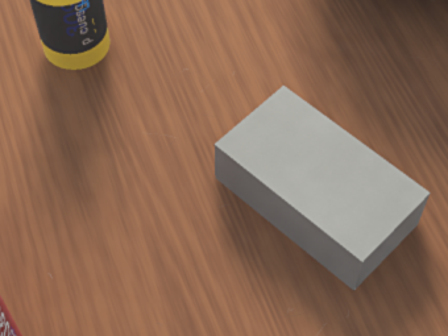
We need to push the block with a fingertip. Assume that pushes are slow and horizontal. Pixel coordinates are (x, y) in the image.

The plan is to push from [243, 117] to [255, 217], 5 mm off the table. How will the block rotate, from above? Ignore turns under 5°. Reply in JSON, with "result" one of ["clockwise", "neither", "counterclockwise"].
{"result": "counterclockwise"}
